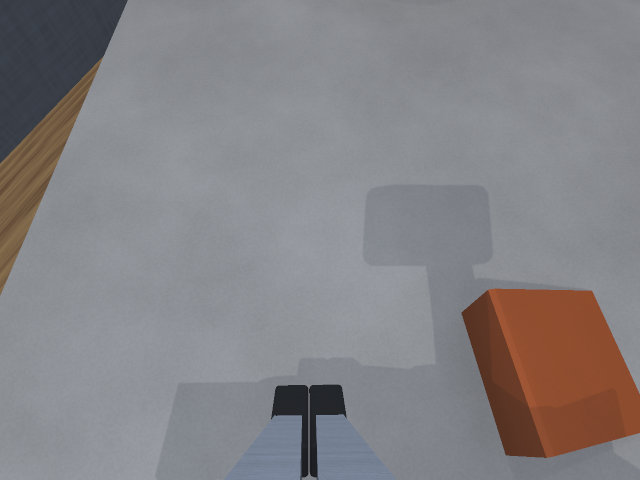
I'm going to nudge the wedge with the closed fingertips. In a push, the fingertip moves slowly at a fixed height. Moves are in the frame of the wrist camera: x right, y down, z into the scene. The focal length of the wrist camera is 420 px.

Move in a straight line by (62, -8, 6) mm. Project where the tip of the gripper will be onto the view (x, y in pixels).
(541, 360)

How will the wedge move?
It slides along with almost no turn.
